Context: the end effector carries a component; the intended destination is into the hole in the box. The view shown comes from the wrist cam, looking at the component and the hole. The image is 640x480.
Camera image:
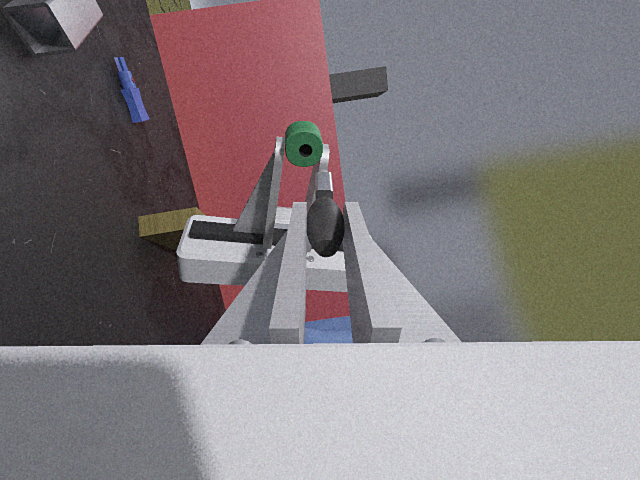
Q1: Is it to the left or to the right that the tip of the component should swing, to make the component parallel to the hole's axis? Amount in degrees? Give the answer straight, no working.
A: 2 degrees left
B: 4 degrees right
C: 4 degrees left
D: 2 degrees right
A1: C
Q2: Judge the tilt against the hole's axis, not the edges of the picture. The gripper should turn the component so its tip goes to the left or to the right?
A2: So the tip goes to the left.
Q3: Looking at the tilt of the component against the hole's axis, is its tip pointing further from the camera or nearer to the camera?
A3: further
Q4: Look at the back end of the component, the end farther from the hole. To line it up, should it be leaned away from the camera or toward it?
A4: Away
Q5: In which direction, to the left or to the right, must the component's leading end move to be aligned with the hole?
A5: left
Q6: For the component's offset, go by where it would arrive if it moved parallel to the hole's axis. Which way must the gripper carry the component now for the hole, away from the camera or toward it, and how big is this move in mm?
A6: Toward the camera, 6.3 mm.
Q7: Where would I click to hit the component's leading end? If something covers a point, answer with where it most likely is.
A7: (322, 175)
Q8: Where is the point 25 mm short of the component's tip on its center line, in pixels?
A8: (323, 199)
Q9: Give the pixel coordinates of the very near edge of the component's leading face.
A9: (321, 168)
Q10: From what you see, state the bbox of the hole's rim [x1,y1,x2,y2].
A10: [299, 144, 312, 157]
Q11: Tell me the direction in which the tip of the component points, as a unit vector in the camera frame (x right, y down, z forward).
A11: [-0.02, -0.57, 0.82]
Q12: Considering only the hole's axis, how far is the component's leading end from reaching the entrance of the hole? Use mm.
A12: 18.8 mm
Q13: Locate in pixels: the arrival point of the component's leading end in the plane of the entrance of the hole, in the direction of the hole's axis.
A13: (319, 159)
